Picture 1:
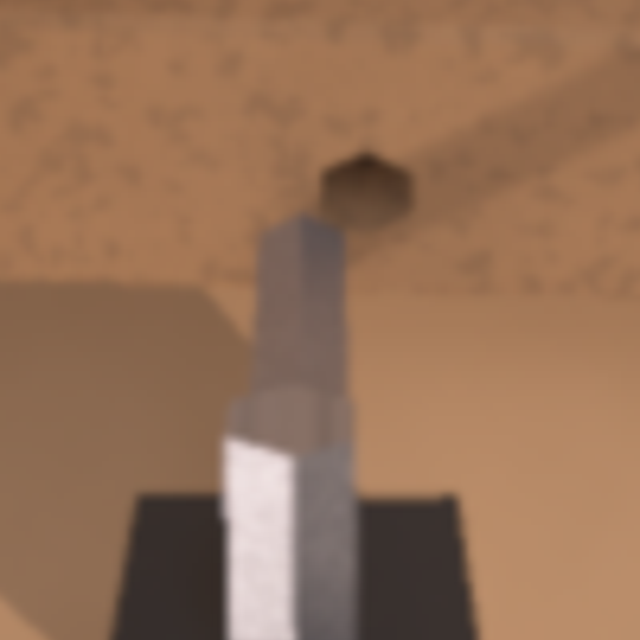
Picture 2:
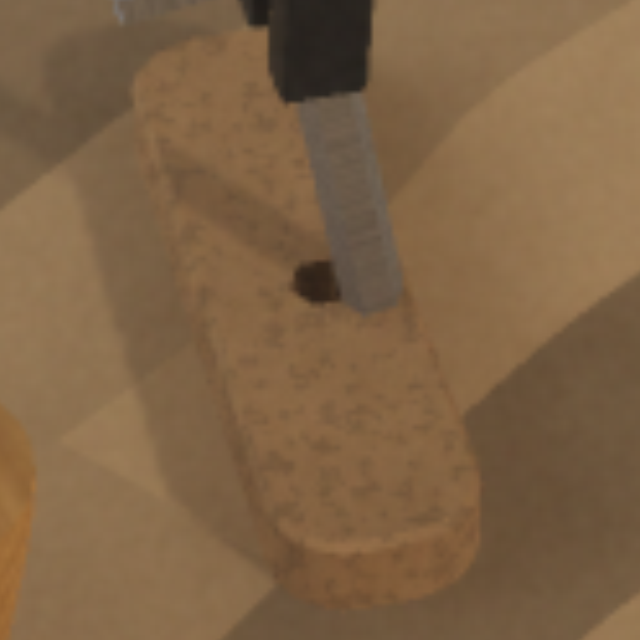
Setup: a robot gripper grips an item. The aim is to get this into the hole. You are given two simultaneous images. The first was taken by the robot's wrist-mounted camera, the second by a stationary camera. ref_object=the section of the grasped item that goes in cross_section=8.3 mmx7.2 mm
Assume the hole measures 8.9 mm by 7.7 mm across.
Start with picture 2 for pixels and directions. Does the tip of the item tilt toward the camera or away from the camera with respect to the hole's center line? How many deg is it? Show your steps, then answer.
If it were straight, the item would be seen about 45° from end-on
It's seen about 43° from end-on
Its tail end leans 45 - 43 = 2° toward the camera, so its tip points away from the camera
=> Away, 2 deg
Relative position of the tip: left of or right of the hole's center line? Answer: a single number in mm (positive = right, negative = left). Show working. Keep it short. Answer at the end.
Tip at (373, 295), hole at (322, 282)
Gap along the axis ≈ 1.1 mm
Pushed straight in, it lands at (373, 300)
Its miss has a component of 51.2 px right
Scale that way ≈ 7.76 px/mm
Offset = 51.2 / 7.76 = 6.6 mm
=> +6.6
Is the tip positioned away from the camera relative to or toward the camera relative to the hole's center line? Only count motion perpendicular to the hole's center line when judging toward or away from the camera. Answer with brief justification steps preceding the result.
Picture 2: tip at (373, 295), hole at (322, 282)
Picture 1: tip at (302, 253), hole at (365, 194)
Let g be the gap along the axis, d the offset away from picture 2's camera, and s the offset to the right in picture 2
s ≈ 6.6 mm
In picture 2 it looks -1.8 mm out along the axis: 0.71 g + 0.71 d - 0.01 s = -1.8
In picture 1 it looks -5.4 mm across the axis (right is positive): 0.95 d - 0.3 s = -5.4
Solving: g = 1.2 mm, d = -3.6 mm
=> Toward
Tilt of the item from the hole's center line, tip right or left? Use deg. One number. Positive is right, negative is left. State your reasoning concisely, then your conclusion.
Tip at (373, 295)
30 mm back along its center line: (337, 133)
If it were straight, that would be at (373, 124)
The difference has a component of 36.8 px left
At about 8.09 px/mm, that's 36.8 / 8.09 = 4.5 mm
Its tail end leans asin(4.5 / 30) = 9° that way, so its tip points right
=> +9
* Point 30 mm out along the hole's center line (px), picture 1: (369, 428)
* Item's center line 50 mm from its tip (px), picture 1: (296, 599)
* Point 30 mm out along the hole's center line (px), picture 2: (320, 112)
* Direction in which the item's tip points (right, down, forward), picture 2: [0.11, 0.75, 0.66]
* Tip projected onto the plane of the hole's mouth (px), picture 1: (302, 245)
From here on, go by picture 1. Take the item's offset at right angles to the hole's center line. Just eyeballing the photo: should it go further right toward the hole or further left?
It should go further right.
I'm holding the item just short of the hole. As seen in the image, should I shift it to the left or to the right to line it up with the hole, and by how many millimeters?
To the right, 5.3 mm
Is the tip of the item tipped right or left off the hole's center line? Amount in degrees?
0 deg
